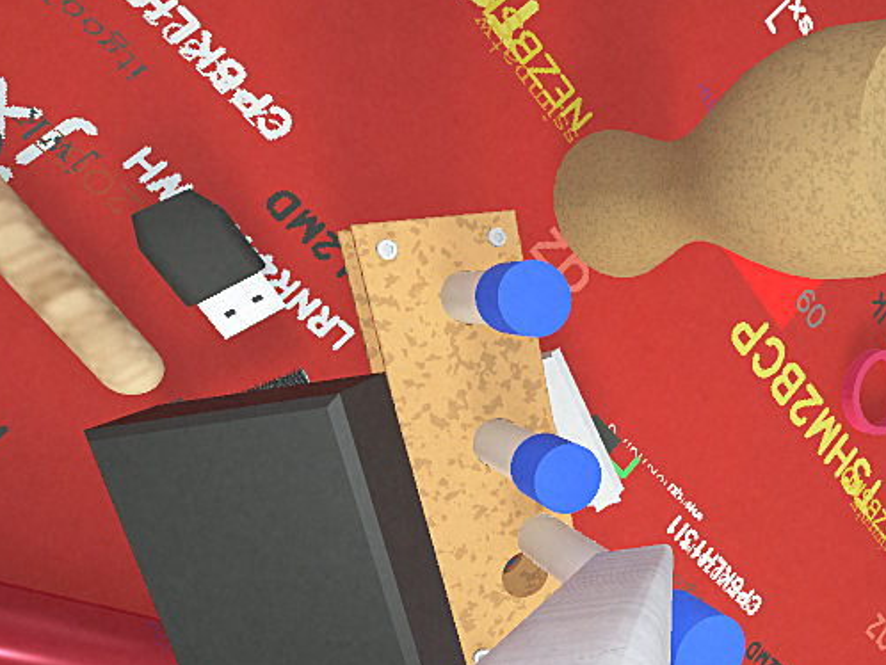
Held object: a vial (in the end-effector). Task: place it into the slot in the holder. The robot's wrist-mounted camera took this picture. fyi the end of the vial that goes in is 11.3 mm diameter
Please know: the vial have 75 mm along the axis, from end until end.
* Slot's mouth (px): (525, 574)
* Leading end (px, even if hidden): (538, 535)
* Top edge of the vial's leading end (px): (537, 514)
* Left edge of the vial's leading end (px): (518, 539)
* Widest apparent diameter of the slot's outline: 50 px
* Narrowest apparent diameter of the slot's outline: 42 px
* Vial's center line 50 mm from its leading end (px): (637, 604)
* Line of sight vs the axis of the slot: 28 degrees
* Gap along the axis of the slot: 3.9 mm
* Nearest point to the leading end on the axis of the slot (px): (531, 579)
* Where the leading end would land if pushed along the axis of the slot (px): (532, 530)

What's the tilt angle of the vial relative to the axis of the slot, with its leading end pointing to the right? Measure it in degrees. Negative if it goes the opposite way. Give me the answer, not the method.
0

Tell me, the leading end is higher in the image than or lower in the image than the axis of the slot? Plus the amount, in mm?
Higher, 10.7 mm

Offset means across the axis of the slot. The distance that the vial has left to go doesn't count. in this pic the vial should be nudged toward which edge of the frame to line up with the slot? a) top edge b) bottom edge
b
